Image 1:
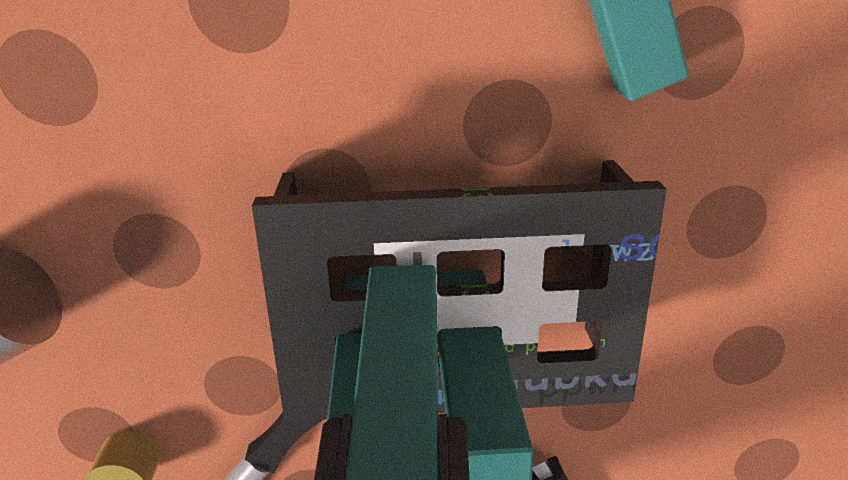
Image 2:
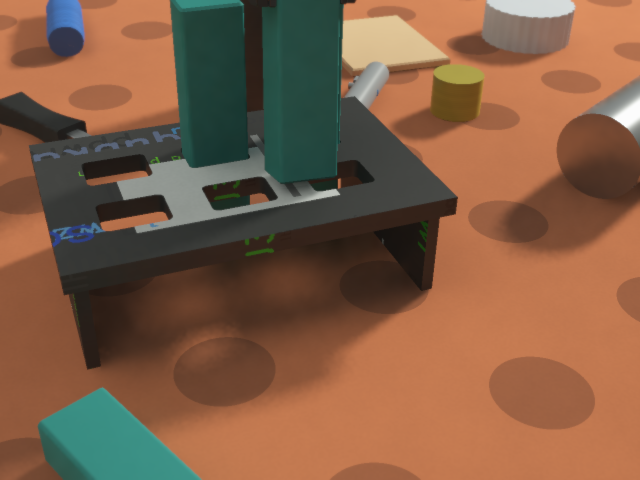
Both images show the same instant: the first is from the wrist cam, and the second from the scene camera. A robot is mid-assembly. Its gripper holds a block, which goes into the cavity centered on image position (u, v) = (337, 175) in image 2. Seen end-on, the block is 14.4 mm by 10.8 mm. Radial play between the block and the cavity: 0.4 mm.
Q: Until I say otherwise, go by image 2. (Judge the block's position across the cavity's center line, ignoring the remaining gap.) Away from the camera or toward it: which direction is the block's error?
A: Toward the camera.

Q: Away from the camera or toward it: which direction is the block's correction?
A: Away from the camera.

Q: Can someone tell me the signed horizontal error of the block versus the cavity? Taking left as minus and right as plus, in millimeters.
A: -8.6 mm

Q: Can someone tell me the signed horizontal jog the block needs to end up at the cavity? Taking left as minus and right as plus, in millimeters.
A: +8.6 mm

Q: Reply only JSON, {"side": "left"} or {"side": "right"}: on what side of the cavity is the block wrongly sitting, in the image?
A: {"side": "left"}

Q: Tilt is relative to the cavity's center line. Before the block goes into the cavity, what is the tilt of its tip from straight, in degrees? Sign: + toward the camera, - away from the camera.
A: +11°

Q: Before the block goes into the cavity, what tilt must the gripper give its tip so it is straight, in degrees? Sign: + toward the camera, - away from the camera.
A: -11°

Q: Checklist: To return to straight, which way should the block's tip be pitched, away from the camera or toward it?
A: The tip should be pitched 11° away from the camera.
